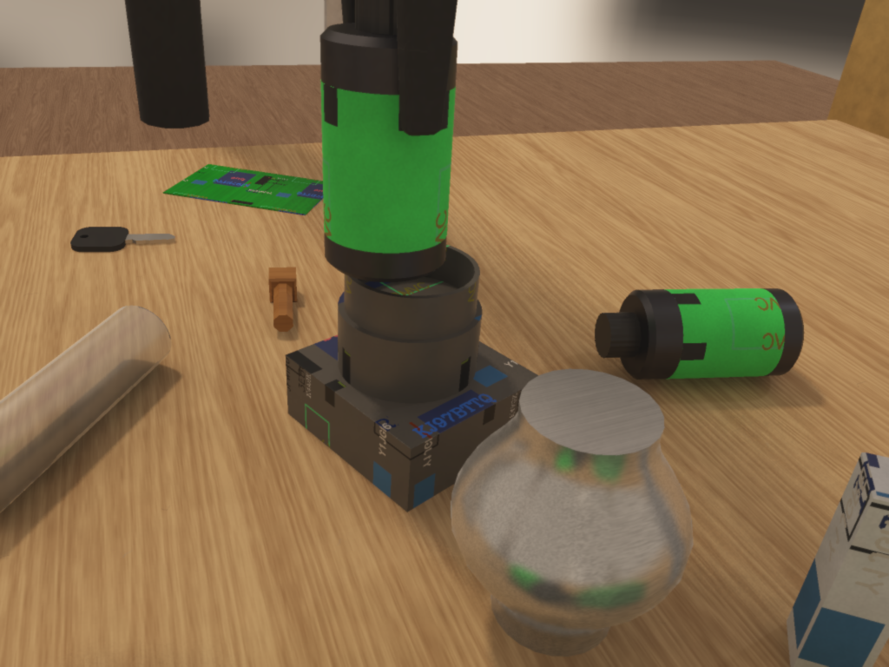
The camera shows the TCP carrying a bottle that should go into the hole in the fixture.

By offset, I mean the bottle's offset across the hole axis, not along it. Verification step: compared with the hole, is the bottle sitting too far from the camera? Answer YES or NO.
NO

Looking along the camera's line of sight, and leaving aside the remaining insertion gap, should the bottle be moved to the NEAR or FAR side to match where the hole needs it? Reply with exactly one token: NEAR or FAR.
FAR

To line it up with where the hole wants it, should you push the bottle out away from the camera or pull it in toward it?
Push out

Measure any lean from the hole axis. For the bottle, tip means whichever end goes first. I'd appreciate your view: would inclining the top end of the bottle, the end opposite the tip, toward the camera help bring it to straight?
Yes

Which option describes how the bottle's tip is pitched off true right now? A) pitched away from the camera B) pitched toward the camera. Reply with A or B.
B

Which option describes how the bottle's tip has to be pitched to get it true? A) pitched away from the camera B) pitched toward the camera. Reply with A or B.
A

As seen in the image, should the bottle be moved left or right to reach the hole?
Right

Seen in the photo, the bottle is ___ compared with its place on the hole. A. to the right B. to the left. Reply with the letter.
B

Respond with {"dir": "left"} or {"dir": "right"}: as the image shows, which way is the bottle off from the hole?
{"dir": "left"}
